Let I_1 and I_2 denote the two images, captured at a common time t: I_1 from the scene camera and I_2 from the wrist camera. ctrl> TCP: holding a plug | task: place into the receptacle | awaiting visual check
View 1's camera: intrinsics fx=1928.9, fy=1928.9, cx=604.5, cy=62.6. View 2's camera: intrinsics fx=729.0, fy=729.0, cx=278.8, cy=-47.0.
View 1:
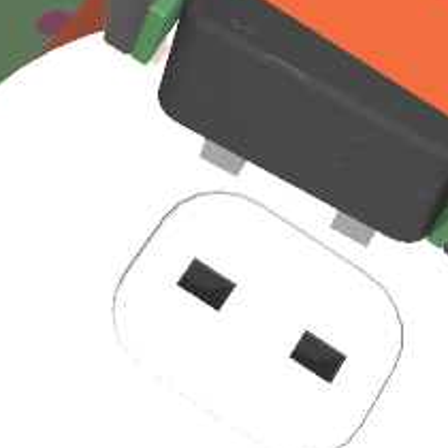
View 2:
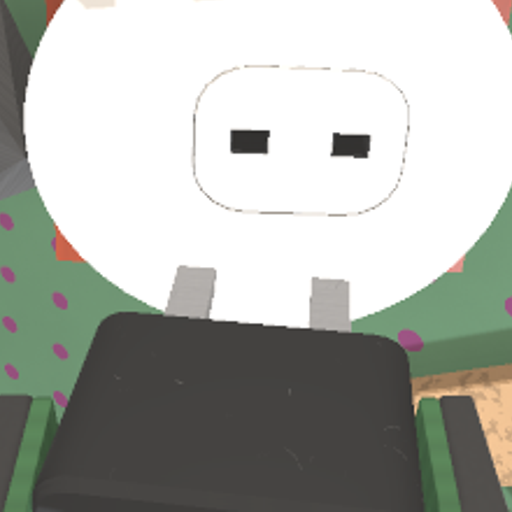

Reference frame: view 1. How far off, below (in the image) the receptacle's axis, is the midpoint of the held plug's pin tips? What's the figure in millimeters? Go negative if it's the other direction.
-3.2
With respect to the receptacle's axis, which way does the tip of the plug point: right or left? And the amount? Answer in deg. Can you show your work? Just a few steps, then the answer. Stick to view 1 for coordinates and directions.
Tip at (288,194)
30 mm back along its center line: (333,86)
If it were straight, that would be at (353,102)
The difference has a component of 20.4 px left
At about 7.1 px/mm, that's 20.4 / 7.1 = 2.9 mm
Its tail end leans asin(2.9 / 30) = 6° that way, so its tip points right
Answer: Right, 6°
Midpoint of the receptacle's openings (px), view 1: (262,320)
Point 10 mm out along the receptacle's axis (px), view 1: (280,297)
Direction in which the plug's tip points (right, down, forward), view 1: [-0.33, 0.55, 0.77]
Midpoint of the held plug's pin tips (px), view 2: (263,280)
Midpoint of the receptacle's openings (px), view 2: (300,143)
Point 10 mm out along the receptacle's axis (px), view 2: (303,172)
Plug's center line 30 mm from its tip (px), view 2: (239,454)
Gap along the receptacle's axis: 39.1 mm
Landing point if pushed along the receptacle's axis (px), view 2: (261,143)
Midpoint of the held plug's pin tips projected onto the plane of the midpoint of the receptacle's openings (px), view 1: (218,294)
